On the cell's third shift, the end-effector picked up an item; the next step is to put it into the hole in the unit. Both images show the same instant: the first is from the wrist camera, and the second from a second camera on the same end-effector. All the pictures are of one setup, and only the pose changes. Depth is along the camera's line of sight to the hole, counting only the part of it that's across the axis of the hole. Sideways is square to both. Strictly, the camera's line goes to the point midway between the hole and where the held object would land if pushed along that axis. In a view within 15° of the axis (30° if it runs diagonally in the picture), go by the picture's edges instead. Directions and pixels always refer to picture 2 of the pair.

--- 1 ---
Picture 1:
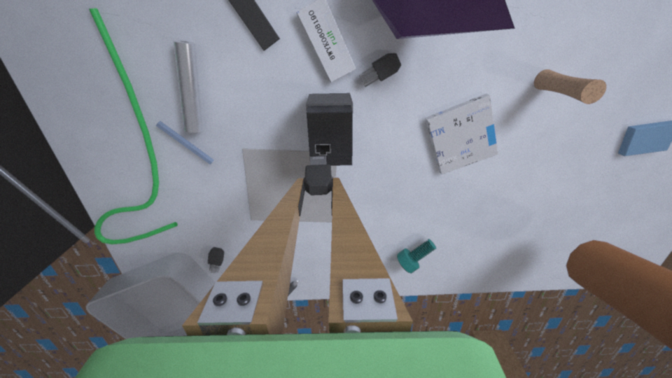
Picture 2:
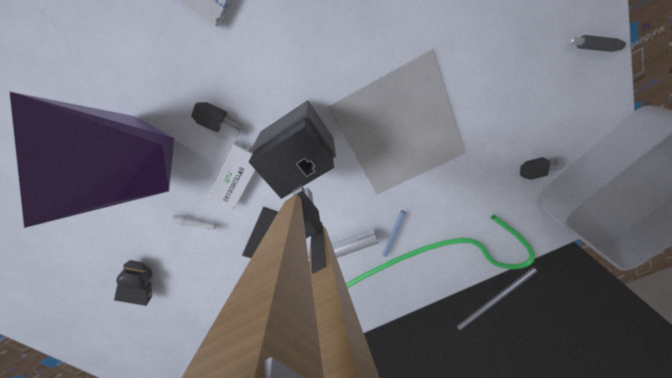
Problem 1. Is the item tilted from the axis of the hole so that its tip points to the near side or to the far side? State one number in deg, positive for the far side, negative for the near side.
5

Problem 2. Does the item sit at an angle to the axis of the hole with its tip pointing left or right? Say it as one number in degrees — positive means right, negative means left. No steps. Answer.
-4

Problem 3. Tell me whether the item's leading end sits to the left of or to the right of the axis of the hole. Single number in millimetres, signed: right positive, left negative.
-0.6

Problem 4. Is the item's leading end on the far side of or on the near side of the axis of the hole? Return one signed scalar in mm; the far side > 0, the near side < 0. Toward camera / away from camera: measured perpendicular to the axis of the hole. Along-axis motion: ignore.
3.8

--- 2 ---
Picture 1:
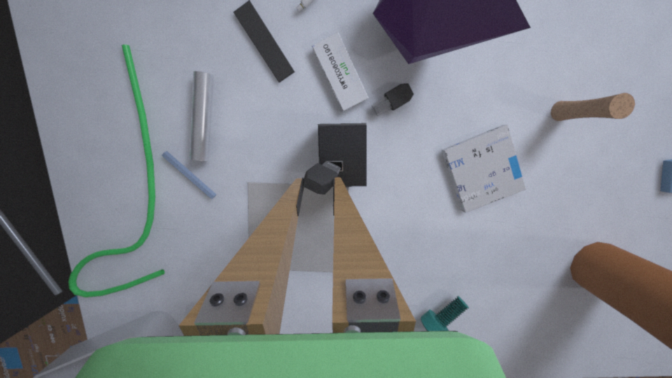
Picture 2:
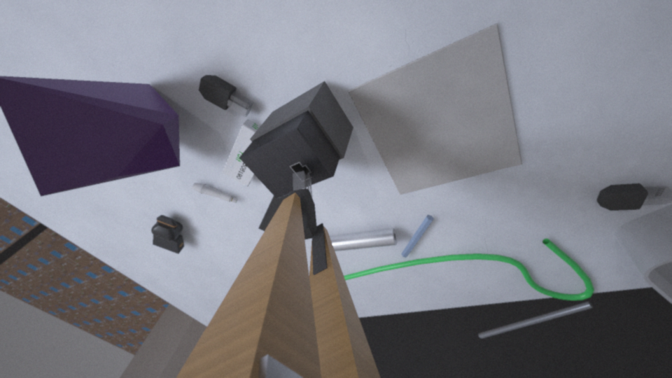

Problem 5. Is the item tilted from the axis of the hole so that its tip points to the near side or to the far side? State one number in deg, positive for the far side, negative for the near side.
-2

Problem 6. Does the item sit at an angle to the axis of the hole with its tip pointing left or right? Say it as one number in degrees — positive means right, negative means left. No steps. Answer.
-21

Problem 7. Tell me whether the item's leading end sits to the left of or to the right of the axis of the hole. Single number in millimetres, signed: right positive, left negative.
1.7

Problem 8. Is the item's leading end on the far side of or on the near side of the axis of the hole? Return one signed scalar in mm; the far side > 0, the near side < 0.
0.1
